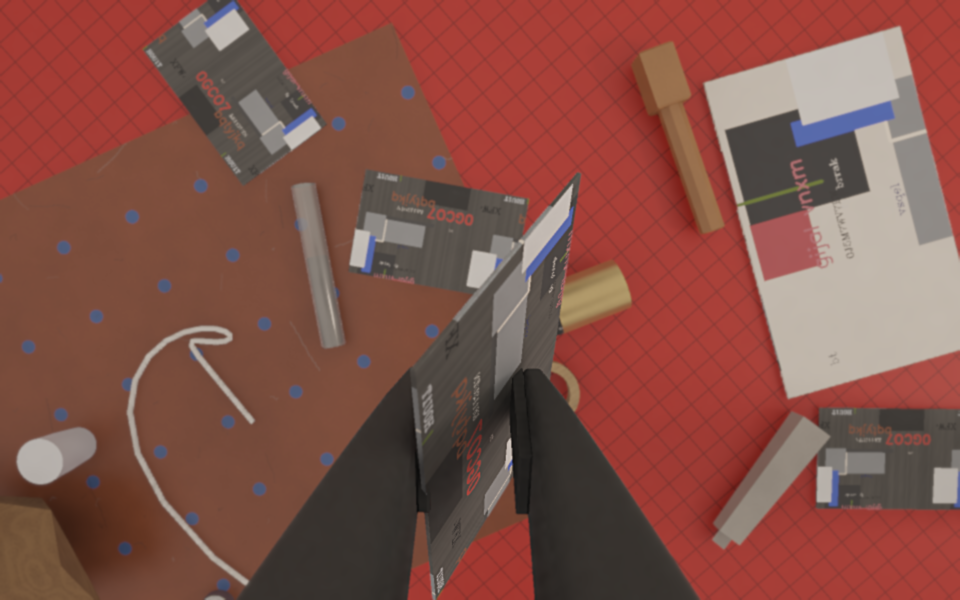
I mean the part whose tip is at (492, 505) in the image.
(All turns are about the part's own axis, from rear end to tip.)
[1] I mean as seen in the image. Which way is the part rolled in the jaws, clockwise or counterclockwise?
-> Clockwise
